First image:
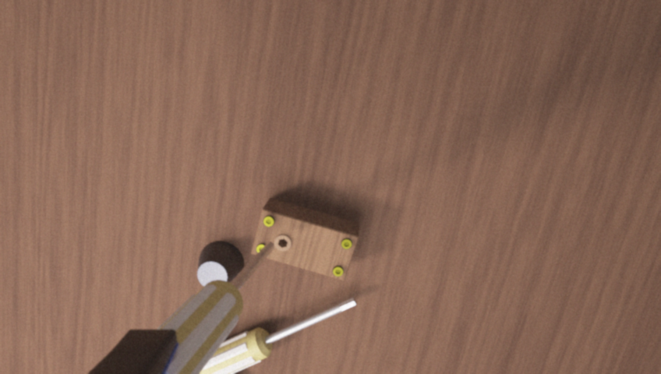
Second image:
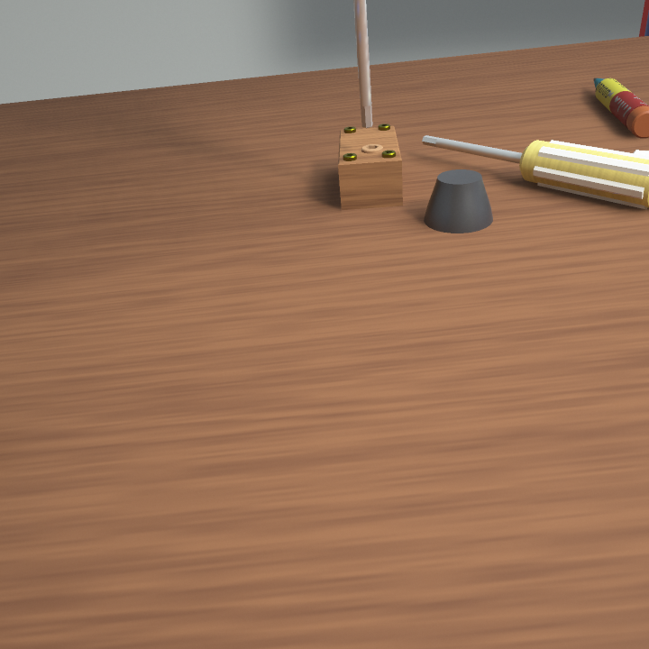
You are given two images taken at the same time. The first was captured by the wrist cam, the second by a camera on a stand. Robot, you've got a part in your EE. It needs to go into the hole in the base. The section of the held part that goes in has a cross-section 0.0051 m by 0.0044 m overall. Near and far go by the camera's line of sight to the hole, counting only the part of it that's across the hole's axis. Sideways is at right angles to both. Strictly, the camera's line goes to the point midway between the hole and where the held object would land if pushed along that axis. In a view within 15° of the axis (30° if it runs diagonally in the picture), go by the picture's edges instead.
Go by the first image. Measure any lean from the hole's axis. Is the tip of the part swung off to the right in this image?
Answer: Yes.

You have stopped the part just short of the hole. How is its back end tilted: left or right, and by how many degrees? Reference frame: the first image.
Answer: Left, 6.8°

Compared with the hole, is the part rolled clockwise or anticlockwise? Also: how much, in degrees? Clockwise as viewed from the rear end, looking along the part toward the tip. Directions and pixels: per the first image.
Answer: Anticlockwise, 15.3 deg

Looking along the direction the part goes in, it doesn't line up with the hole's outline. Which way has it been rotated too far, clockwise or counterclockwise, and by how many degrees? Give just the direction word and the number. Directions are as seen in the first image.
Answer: counterclockwise 15.3
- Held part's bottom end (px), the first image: (270, 245)
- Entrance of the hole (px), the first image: (282, 243)
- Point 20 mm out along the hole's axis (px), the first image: (276, 257)
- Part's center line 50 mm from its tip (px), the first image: (236, 284)
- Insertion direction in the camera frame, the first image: [0.09, -0.26, 0.96]
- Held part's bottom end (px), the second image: (367, 126)
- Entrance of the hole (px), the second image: (372, 147)
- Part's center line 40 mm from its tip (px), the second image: (361, 32)
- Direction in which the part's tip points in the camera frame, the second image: [0.10, 0.77, 0.63]
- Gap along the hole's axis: 11.2 mm
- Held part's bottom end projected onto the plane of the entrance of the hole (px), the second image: (368, 150)
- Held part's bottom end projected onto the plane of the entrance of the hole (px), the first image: (274, 237)
